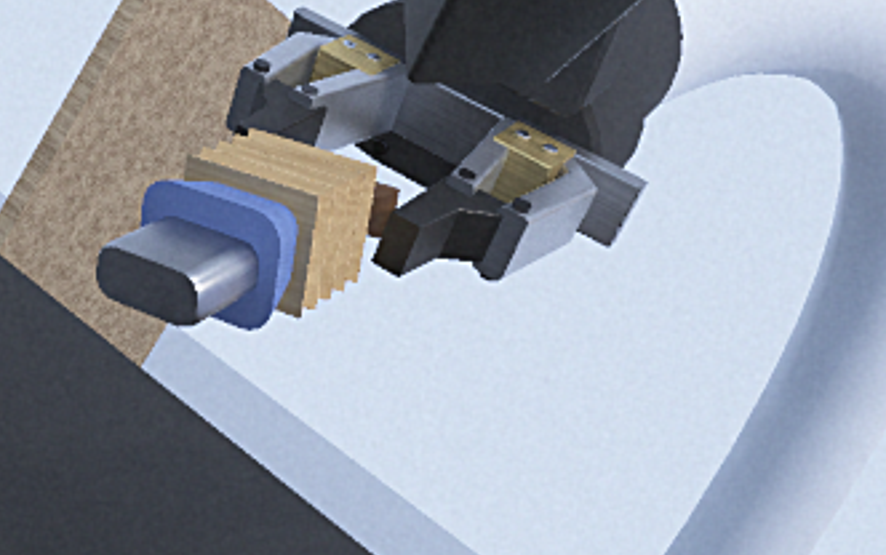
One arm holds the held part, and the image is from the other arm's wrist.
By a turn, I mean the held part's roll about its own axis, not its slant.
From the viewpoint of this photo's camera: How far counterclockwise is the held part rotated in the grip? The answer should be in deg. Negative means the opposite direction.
12
